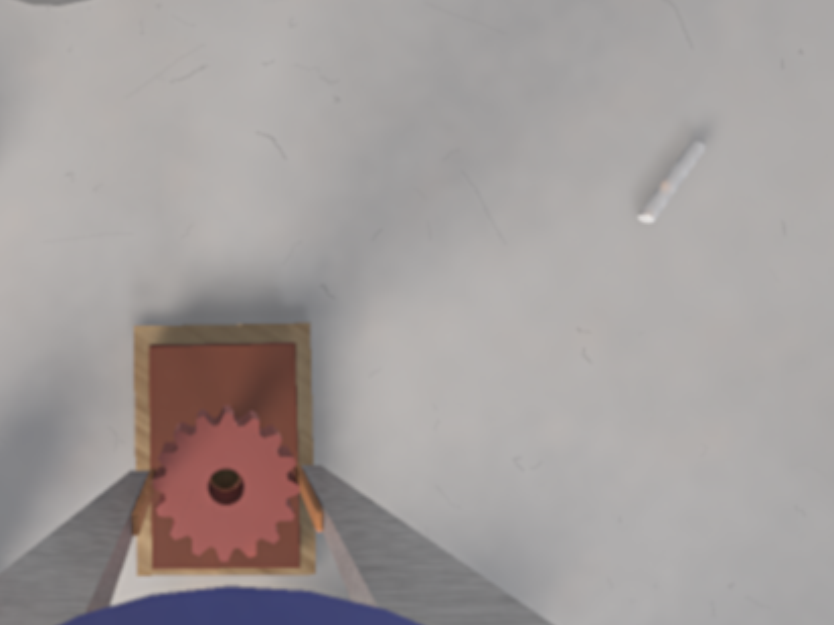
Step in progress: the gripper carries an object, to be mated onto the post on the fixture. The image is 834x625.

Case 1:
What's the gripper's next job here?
It's lined up and straight, so slide it straight on.
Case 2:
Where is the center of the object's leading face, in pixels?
(225, 473)
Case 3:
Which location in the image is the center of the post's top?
(224, 473)
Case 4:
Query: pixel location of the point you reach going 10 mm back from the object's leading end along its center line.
(225, 484)
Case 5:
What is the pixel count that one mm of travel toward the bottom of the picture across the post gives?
3.8
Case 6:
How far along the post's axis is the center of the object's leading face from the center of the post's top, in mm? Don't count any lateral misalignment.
Can't tell exactly from nearly end-on: probably 0 to 5 mm. A look from the side would help.
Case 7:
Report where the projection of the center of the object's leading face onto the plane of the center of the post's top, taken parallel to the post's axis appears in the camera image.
(225, 473)
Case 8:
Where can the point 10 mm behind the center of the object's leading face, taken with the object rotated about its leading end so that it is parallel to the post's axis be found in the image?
(225, 484)
